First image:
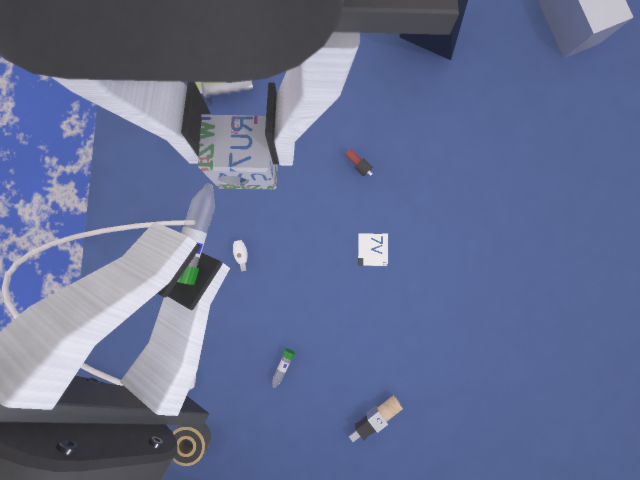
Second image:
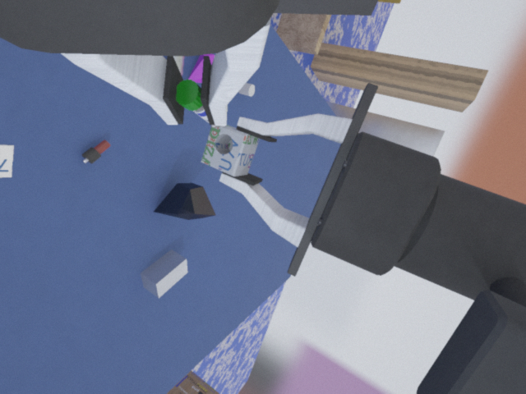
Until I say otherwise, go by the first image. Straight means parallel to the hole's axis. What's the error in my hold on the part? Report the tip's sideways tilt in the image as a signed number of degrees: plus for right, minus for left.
13°

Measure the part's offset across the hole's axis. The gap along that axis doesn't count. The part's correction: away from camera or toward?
Toward the camera.

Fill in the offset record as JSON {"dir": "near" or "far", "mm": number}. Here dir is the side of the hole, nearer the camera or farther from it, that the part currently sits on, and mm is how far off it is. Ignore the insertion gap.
{"dir": "far", "mm": 6.5}

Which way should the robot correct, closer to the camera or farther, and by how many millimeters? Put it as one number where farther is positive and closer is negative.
-6.5 mm

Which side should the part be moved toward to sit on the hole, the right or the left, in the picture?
right

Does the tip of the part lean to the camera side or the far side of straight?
It leans to the camera side, by 4°.

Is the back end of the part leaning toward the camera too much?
No

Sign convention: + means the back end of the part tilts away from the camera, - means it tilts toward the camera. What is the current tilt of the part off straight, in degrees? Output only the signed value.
+4
